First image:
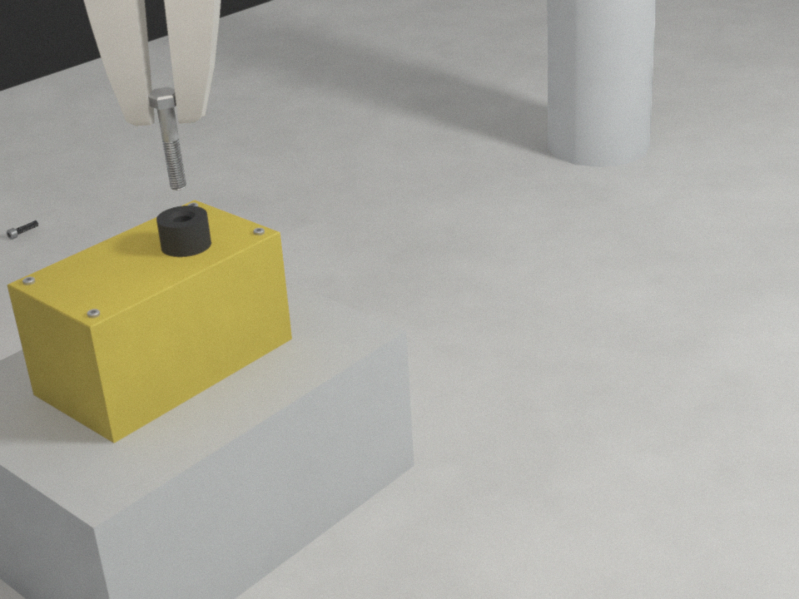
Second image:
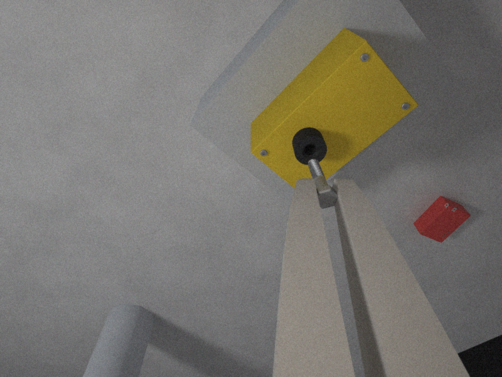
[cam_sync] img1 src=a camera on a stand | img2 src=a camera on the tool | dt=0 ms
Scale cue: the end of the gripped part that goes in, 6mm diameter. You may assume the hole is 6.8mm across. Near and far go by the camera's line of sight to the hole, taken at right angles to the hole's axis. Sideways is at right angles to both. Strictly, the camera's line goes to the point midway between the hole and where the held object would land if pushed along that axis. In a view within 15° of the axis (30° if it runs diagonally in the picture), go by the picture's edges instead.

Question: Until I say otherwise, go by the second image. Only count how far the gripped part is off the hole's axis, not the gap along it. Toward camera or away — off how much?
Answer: 2 mm away from the camera.
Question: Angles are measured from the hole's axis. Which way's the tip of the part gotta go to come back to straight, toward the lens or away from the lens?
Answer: Toward
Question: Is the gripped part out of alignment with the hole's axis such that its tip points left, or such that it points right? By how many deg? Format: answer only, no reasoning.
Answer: left, 1.0°
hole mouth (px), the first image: [181, 216]
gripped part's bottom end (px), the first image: [178, 186]
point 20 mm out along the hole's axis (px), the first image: [173, 164]
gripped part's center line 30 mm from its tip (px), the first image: [165, 108]
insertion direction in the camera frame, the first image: [0.05, 0.87, 0.49]
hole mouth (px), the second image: [310, 150]
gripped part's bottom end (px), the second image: [313, 163]
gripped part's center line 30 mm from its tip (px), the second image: [324, 192]
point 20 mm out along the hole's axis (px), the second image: [316, 169]
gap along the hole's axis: 11 mm
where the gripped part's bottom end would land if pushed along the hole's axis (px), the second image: [310, 154]
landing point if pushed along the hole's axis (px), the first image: [182, 213]
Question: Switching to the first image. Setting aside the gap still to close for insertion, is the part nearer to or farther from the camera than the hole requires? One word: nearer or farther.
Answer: farther
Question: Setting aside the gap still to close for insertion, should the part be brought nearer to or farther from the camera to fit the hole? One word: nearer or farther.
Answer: nearer
